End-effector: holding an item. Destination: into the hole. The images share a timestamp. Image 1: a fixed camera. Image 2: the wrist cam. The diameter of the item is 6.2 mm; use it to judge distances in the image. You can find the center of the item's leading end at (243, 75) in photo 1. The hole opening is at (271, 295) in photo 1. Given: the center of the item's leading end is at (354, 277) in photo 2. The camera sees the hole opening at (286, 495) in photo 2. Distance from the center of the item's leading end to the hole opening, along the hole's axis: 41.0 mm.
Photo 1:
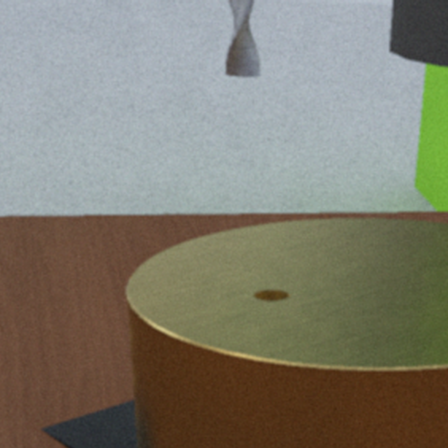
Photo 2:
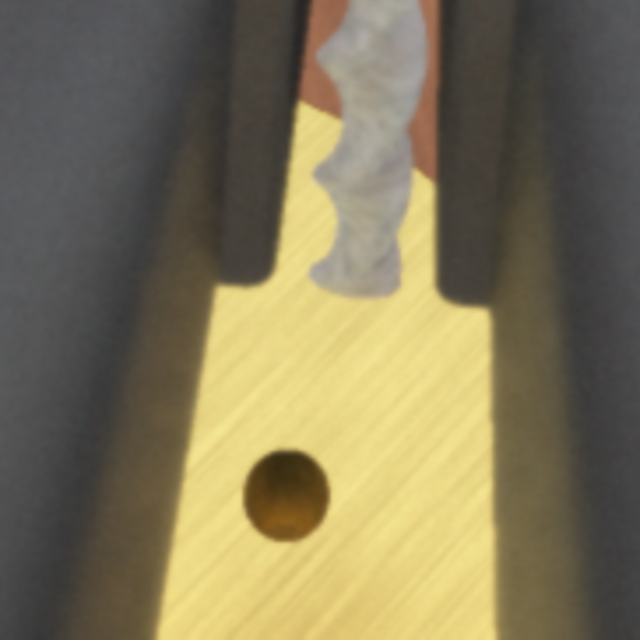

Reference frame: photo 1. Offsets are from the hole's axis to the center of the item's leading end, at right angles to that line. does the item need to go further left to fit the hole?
no
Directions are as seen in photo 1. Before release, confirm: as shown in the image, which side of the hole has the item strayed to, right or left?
Left
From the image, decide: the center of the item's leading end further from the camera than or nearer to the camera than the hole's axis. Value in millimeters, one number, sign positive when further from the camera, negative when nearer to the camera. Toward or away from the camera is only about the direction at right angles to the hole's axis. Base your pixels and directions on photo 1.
-1
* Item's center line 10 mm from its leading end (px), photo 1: (241, 15)
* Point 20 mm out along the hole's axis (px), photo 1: (269, 191)
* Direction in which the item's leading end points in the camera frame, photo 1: [-0.01, 0.90, 0.44]
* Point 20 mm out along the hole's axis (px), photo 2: (288, 410)
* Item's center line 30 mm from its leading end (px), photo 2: (370, 70)
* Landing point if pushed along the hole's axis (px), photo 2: (339, 473)
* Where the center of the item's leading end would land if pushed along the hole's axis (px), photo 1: (249, 297)
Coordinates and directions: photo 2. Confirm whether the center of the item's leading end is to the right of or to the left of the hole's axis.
Right
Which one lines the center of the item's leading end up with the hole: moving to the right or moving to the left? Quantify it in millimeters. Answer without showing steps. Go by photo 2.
Left, 4 mm
